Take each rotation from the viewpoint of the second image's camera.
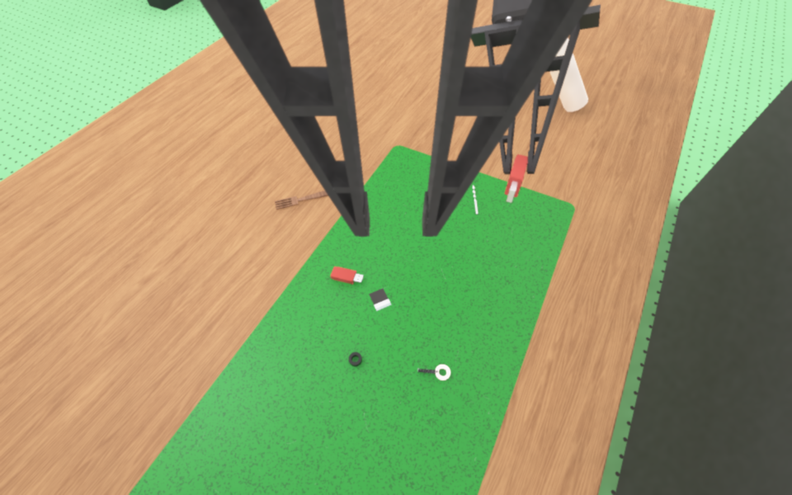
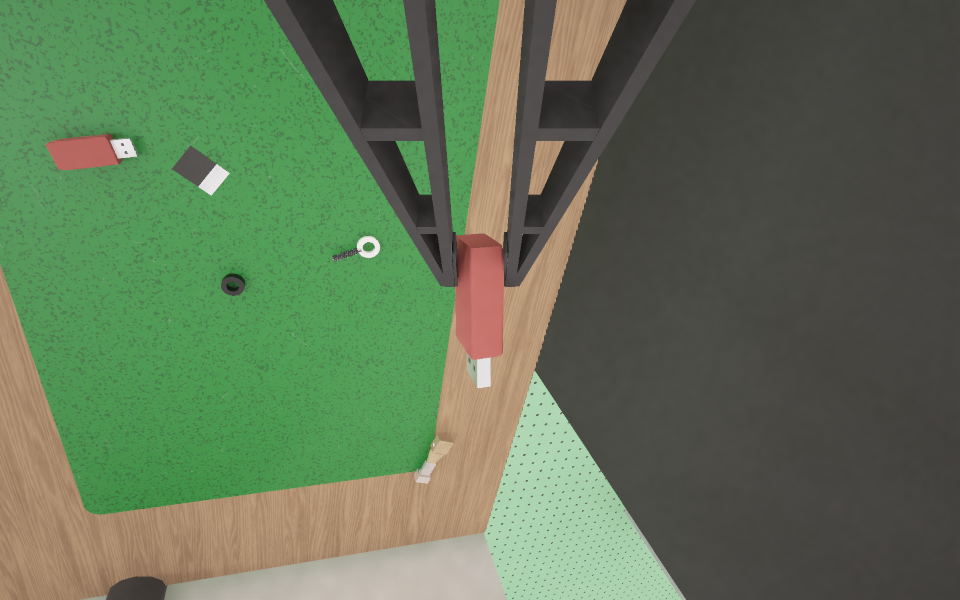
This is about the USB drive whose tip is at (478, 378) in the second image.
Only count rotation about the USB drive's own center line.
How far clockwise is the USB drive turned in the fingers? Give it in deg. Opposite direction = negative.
-18
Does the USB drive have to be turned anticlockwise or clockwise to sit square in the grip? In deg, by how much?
18° clockwise
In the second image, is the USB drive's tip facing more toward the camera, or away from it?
Away
